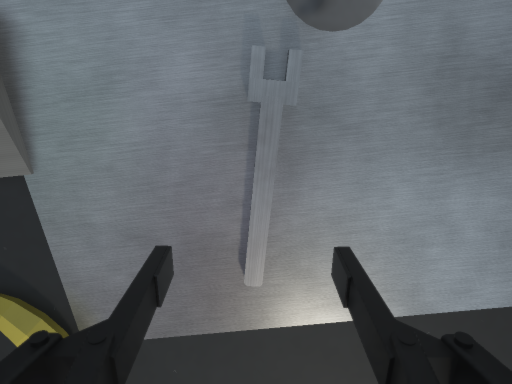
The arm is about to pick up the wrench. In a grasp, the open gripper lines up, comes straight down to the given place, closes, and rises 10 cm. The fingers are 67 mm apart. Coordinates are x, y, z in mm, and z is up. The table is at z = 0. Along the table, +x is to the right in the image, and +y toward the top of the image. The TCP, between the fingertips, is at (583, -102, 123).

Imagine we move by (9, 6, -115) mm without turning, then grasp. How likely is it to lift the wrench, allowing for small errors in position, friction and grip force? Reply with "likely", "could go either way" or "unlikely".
could go either way

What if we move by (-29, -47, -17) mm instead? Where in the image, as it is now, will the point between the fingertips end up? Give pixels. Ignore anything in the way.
(196, 323)

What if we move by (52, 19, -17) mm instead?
(367, 202)

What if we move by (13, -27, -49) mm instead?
(275, 256)

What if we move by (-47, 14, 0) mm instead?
(136, 231)

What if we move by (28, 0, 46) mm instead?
(349, 344)

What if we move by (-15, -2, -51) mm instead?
(226, 215)

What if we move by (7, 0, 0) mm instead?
(269, 260)
